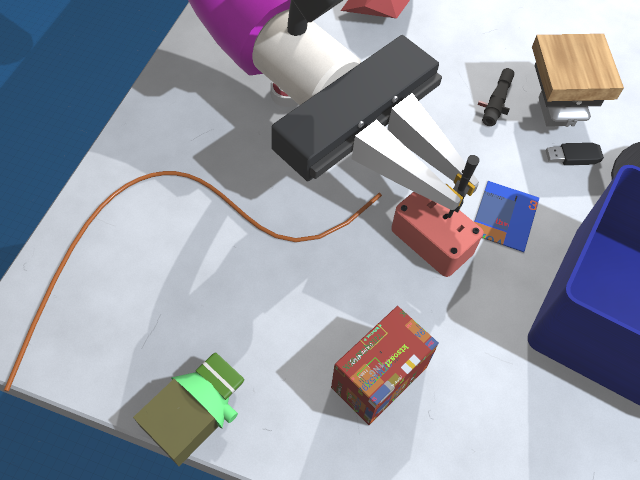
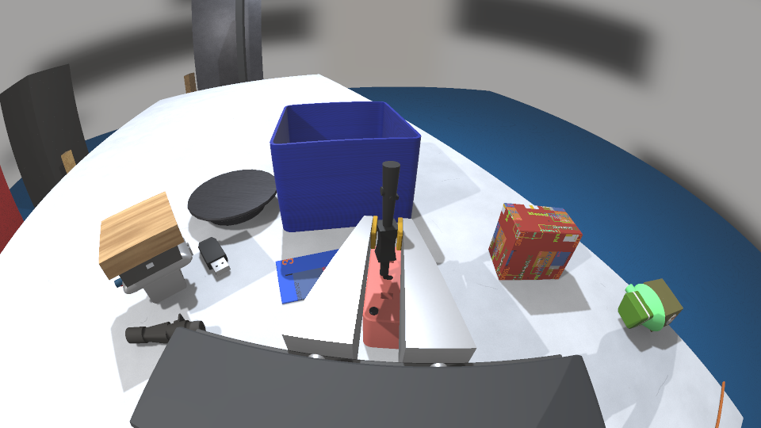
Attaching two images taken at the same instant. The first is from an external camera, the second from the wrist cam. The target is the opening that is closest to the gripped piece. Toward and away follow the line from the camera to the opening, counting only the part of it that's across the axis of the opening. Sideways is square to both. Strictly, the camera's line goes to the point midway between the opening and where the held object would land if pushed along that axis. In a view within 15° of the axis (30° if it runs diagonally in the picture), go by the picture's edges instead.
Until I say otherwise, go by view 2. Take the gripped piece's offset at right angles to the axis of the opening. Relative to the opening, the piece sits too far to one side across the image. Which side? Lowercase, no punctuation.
left
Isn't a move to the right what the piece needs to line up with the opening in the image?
Yes
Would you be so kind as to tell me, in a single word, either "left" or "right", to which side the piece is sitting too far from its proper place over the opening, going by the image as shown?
left
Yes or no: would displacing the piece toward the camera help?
Yes
